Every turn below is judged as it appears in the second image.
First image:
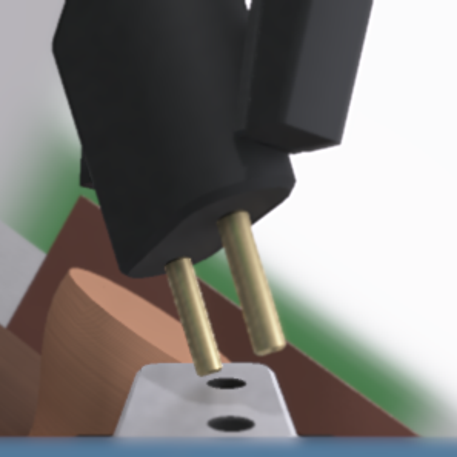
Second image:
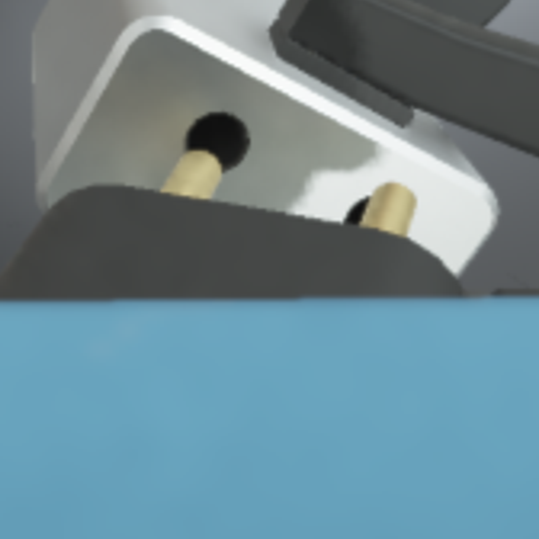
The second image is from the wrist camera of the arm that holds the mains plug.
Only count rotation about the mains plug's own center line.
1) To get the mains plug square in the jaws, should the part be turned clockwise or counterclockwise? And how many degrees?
2 deg counterclockwise
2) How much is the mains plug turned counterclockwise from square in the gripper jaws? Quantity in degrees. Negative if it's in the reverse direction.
-2
